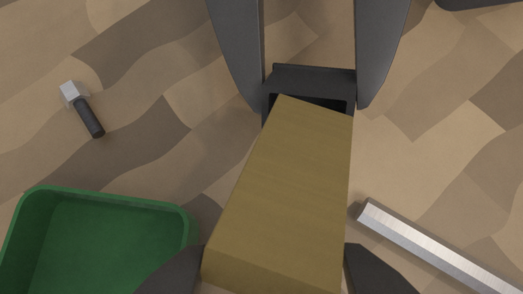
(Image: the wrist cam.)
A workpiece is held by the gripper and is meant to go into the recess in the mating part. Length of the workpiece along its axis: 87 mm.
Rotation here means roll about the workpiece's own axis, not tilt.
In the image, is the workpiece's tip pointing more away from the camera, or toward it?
away

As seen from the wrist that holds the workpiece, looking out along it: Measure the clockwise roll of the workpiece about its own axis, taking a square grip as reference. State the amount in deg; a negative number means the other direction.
15

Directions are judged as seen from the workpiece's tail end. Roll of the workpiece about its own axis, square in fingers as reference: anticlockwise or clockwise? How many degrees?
clockwise, 15°

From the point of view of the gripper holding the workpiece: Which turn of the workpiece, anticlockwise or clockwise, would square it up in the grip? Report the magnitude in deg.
anticlockwise, 15°

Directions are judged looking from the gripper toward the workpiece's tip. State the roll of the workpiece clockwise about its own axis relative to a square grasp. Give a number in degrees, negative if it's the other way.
15
